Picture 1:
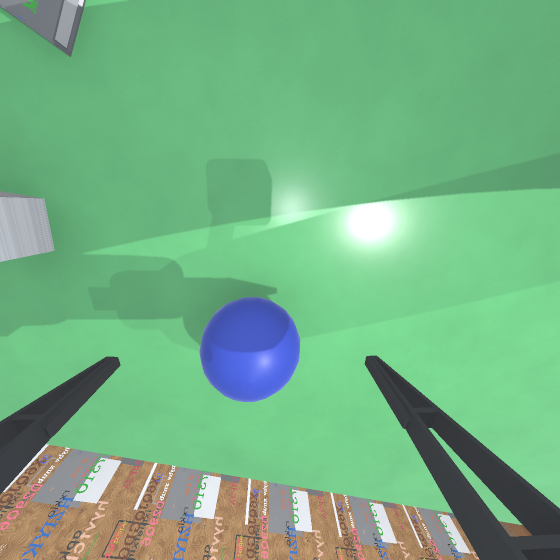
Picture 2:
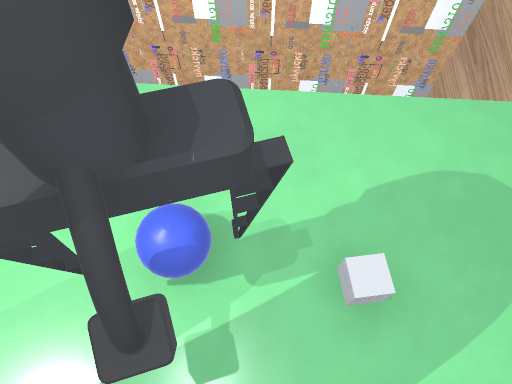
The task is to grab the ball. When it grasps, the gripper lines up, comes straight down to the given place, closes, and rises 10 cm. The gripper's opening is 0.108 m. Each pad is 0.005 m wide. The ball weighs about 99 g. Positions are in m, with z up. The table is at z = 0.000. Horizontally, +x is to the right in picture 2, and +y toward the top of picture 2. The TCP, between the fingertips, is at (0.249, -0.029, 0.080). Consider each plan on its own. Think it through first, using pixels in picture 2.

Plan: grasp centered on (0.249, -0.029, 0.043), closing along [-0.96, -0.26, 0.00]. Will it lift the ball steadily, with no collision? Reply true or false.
Open fingertips: (112, 283) and (235, 251)
Their height above the table: 0.043 m
Way in: clear.
The fingers overlap it by 0.013 m from their tips.
They meet a corner or a slope.
That's too steep for friction to hold.
Answer: false

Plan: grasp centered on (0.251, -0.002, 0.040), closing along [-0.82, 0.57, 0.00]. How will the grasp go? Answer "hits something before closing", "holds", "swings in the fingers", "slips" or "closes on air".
Open fingertips: (136, 207) and (228, 272)
Their height above the table: 0.040 m
Way in: clear.
The fingers overlap it by 0.028 m from their tips.
Width at the pads: 0.065 m
Once gripped, the pads press on it about 10° from head-on.
Weight: about 99 g
Center of mass: (174, 240), 0.004 m horizontally from the middle of where it's gripped
The pads can hold that.
Answer: holds
